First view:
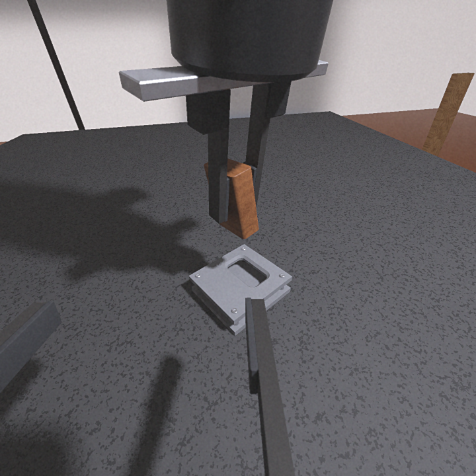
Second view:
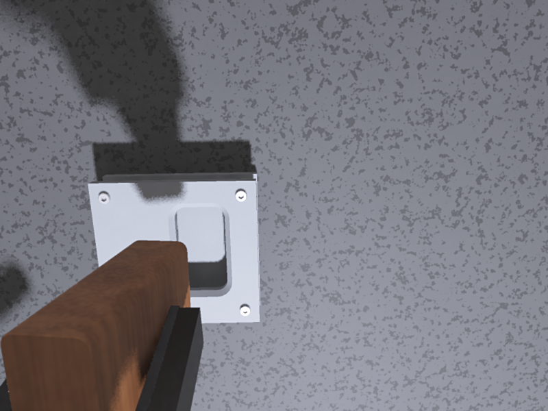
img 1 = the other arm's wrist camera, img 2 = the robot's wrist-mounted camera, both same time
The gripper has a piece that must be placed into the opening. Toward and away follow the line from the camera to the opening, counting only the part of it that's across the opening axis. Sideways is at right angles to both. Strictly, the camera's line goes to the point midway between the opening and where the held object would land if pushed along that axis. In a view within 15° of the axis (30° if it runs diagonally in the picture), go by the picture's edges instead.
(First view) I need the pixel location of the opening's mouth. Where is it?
(246, 269)
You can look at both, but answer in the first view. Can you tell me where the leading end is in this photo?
(237, 226)
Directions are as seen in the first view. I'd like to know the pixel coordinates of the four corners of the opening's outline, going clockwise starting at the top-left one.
(224, 264), (241, 254), (269, 275), (252, 287)
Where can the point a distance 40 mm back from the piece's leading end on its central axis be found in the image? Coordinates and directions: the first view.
(228, 176)
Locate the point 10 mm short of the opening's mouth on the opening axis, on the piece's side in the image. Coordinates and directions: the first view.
(246, 260)
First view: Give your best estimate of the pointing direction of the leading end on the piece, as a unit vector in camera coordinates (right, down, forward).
[0.15, 0.75, 0.65]
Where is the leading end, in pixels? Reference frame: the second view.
(163, 293)
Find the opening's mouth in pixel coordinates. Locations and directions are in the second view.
(200, 251)
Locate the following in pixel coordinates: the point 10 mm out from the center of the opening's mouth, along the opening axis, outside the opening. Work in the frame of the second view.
(196, 261)
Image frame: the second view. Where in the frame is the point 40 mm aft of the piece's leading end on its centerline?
(79, 391)
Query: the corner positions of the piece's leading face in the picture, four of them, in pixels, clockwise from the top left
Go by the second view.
(131, 239), (187, 241), (193, 345), (140, 342)
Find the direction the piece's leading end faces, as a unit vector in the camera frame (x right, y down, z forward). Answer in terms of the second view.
[0.11, -0.23, 0.97]
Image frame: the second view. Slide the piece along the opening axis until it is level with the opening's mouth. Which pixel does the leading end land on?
(191, 240)
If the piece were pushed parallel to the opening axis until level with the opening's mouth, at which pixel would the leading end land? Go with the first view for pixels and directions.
(239, 268)
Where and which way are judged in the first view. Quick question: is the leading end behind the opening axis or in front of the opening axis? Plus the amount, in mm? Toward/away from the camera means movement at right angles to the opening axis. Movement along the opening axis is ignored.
Behind, 1.3 mm
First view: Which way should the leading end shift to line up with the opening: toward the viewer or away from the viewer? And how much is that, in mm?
Toward, 1.3 mm
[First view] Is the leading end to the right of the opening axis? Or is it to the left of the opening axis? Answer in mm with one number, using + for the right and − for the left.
-5.4
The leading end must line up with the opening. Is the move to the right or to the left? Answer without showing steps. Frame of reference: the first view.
Right
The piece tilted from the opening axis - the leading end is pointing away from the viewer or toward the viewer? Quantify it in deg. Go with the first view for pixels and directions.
Away, 4 deg
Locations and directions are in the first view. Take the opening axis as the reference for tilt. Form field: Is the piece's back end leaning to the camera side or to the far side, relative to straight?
The back end leans 4° to the camera side.
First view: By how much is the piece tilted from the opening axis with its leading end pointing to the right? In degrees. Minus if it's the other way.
6
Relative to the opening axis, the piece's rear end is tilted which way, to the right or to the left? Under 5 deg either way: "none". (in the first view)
Left
